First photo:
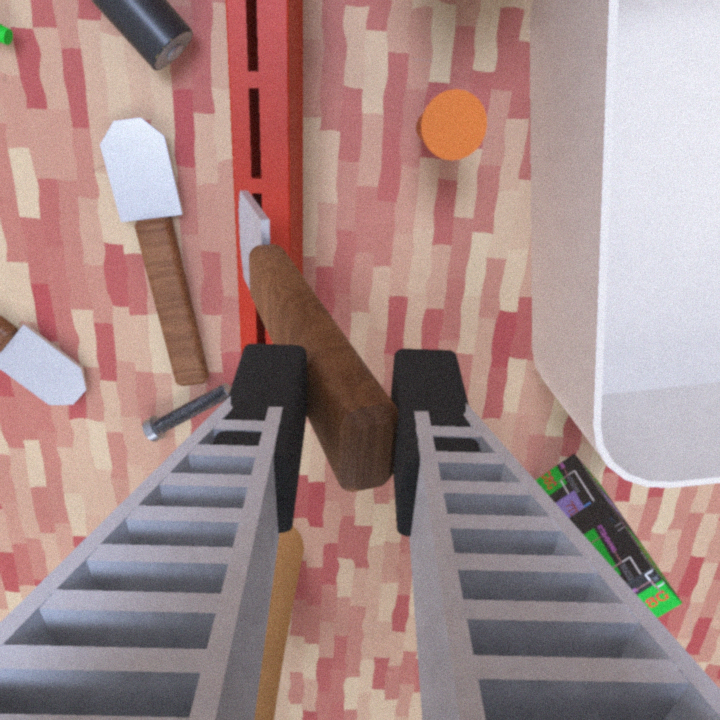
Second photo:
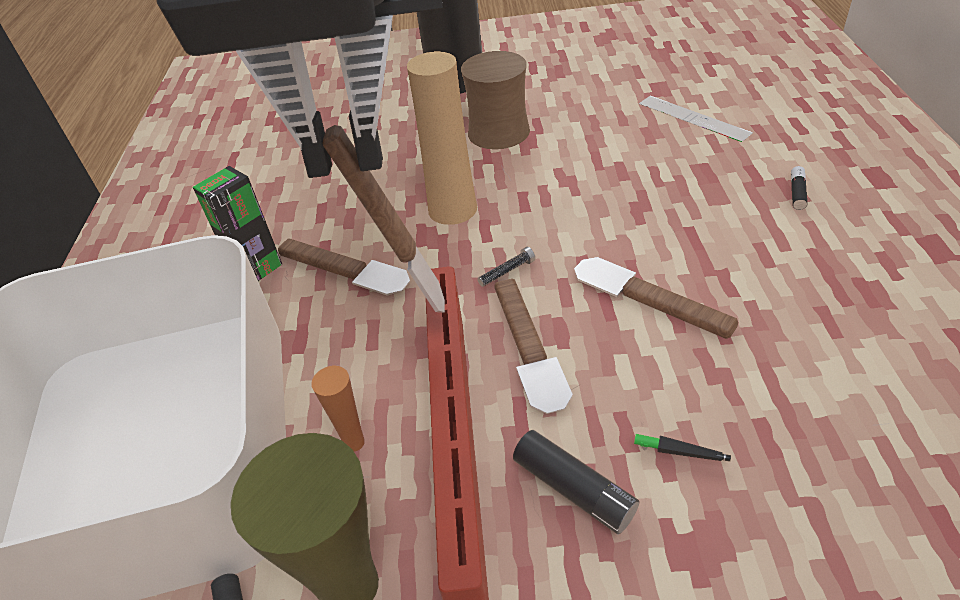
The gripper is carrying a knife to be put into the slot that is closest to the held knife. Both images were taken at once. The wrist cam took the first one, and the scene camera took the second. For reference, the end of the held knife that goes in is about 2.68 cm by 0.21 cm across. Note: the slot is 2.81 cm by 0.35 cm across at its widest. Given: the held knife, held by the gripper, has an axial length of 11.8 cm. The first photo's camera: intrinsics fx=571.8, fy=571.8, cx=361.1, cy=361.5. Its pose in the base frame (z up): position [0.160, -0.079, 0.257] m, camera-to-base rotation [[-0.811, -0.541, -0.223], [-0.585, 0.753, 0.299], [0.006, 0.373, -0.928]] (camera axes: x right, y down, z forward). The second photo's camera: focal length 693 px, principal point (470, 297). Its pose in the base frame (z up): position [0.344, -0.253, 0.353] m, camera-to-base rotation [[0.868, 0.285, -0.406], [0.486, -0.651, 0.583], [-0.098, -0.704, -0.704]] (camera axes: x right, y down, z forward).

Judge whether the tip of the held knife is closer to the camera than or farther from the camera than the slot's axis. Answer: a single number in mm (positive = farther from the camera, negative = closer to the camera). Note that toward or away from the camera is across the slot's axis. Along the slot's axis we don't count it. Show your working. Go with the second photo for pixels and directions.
The second photo: tip at (443, 306), slot at (445, 326)
The first photo: tip at (241, 227), slot at (258, 234)
Let g be the gap along the axis, d the offset away from the second photo's camera, and s the offset to the right in the second photo
s ≈ 0.9 mm
In the second photo it looks 11.6 mm out along the axis: 0.68 g + 0.73 d = 11.6
In the first photo it looks -5.0 mm across the axis (right is positive): 0.75 d - 0.66 s = -5.0
Solving: g = 23.4 mm, d = -5.9 mm
Answer: -5.9
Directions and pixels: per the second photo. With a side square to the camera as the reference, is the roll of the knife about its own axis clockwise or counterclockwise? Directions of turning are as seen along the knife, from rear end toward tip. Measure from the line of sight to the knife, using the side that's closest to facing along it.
clockwise
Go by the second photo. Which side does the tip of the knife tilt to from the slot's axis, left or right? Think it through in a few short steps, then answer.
Tip at (443, 306)
50 mm back along its center line: (400, 239)
If it were straight, that would be at (431, 238)
The difference has a component of 31.2 px left
At about 1.93 px/mm, that's 31.2 / 1.93 = 16.2 mm
Its rear end leans asin(16.2 / 50) = 19° that way, so its tip points right
Answer: right
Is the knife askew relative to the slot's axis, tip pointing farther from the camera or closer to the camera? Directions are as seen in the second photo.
closer
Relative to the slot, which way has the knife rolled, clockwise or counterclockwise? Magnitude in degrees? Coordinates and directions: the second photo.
0 degrees
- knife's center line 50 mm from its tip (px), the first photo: (275, 286)
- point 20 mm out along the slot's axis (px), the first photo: (248, 244)
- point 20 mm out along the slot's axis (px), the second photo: (441, 303)
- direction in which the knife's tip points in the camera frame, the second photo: [0.43, 0.70, 0.56]
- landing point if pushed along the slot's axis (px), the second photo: (448, 333)
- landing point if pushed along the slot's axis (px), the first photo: (253, 217)
